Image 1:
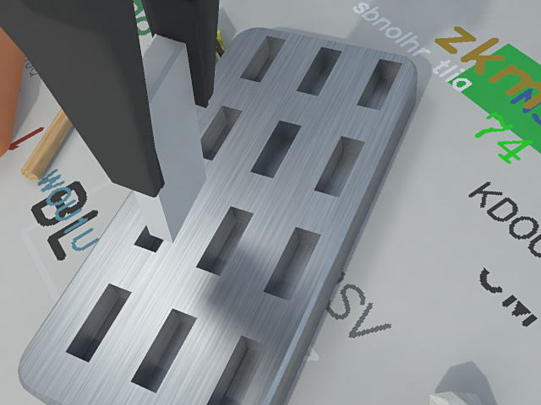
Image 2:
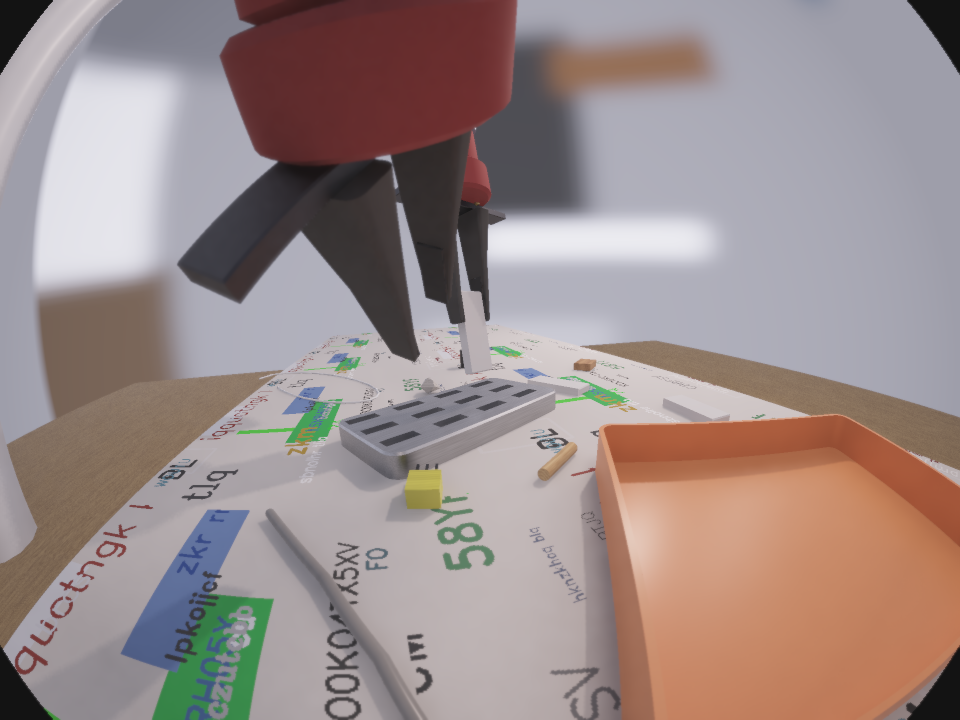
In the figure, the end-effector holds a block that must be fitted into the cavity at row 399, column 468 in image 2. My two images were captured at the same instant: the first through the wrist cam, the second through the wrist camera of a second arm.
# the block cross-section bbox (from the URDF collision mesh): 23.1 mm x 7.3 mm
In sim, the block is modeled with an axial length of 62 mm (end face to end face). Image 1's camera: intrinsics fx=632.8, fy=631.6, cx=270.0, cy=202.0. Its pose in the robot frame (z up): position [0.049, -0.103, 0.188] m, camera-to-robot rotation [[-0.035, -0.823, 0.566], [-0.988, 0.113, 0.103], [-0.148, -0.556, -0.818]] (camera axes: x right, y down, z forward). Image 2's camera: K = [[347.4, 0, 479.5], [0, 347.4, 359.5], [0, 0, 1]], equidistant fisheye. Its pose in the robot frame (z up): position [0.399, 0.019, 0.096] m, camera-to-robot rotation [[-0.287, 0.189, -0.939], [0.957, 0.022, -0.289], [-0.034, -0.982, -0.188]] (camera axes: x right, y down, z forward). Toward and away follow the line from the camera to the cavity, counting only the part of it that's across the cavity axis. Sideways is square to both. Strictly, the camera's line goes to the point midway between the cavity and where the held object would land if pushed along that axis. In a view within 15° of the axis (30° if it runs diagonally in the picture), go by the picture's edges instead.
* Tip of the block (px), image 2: (479, 372)
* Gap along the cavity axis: 21.9 mm
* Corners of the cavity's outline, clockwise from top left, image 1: (230, 206), (254, 213), (220, 276), (195, 267)
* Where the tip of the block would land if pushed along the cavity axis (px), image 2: (480, 399)
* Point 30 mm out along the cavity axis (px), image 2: (467, 361)
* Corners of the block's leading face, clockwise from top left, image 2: (467, 374), (485, 370), (490, 370), (472, 374)
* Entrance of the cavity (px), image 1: (225, 239)
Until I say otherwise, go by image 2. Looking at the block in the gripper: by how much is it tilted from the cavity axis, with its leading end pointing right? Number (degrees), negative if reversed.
6
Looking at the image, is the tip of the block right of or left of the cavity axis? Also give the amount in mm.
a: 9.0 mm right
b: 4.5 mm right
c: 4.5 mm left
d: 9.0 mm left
a
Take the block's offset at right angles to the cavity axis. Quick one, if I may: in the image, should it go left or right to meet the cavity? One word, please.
left
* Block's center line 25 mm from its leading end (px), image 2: (474, 339)
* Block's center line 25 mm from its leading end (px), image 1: (168, 164)
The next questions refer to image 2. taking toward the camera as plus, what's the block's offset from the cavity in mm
+2.4 mm
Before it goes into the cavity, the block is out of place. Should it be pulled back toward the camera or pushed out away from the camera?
Pushed out
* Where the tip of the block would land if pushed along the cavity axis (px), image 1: (197, 244)
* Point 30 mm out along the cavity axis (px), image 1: (203, 186)
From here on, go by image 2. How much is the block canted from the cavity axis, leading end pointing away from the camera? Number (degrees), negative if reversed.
-10
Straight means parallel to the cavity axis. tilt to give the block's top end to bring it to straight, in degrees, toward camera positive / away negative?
+10°
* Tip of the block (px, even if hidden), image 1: (179, 207)
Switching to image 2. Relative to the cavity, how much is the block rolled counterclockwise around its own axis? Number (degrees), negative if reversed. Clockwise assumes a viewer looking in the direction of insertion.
3
